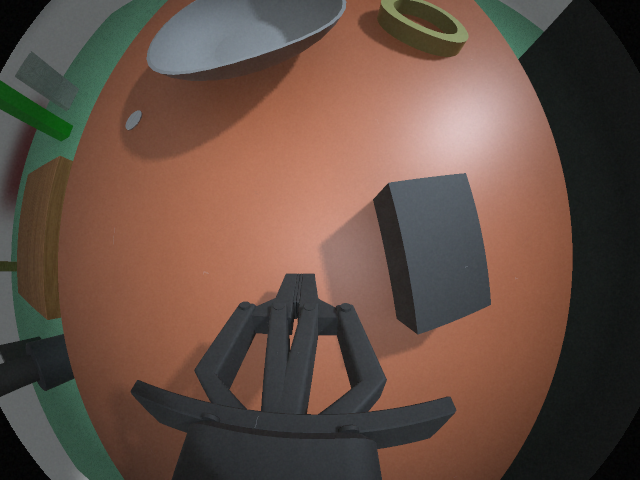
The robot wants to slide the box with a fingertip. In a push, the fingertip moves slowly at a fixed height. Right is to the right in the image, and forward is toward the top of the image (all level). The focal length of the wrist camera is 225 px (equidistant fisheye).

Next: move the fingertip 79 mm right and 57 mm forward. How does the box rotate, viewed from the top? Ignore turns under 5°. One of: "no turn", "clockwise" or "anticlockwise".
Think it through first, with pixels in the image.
The push goes from (300, 281) to (426, 188).
In the image, it goes mostly right.
The center of mass is at (434, 250).
The push's line passes above the center of mass.
Pushing right, above the center of mass, turns it clockwise.
Answer: clockwise

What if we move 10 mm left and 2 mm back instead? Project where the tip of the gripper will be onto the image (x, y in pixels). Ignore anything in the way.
(282, 284)

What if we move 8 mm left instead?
(287, 281)
